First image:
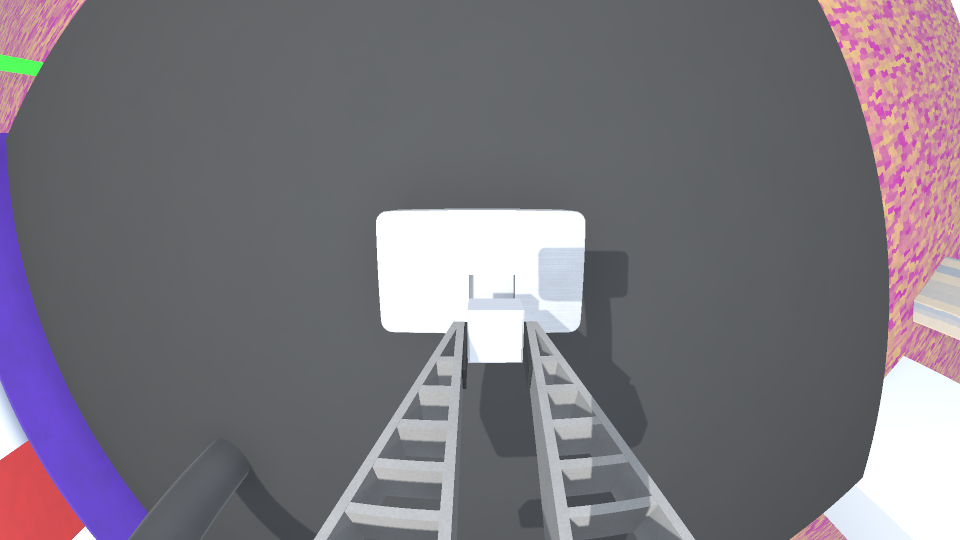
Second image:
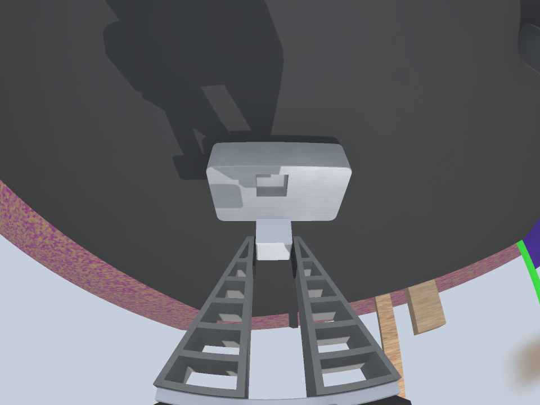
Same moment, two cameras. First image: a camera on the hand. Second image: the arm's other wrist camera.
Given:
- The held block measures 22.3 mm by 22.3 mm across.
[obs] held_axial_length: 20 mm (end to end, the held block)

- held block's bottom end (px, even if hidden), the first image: [494, 321]
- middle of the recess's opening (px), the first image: [491, 297]
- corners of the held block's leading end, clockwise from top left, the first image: [470, 299], [517, 299], [516, 343], [471, 343]
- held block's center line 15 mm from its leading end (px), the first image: [495, 333]
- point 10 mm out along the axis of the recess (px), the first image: [492, 302]
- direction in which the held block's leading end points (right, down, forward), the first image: [0.00, -0.18, 0.98]
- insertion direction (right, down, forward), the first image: [0.00, -0.18, 0.98]
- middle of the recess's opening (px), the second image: [271, 186]
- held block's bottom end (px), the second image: [273, 227]
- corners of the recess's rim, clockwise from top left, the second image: [255, 174], [288, 174], [286, 196], [256, 196]
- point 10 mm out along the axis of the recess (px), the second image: [272, 195]
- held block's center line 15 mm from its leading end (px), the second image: [273, 246]
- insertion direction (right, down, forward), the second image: [0.00, -0.76, 0.65]
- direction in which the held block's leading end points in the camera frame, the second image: [0.00, -0.76, 0.65]
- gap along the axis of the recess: 40.5 mm
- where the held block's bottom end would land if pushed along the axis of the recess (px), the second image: [271, 185]
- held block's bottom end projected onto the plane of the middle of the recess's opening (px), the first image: [491, 298]
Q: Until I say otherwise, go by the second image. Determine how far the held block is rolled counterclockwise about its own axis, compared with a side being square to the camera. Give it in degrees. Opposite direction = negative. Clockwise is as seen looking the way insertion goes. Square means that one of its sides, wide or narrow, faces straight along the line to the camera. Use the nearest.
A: -2
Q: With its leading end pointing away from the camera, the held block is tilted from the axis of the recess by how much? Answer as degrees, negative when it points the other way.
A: 0
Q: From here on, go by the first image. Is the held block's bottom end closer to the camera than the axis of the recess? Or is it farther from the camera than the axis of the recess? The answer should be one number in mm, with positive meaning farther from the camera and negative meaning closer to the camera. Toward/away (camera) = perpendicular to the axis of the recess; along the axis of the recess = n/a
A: 0.4
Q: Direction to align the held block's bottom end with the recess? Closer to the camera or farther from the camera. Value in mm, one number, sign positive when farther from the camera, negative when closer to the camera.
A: -0.4
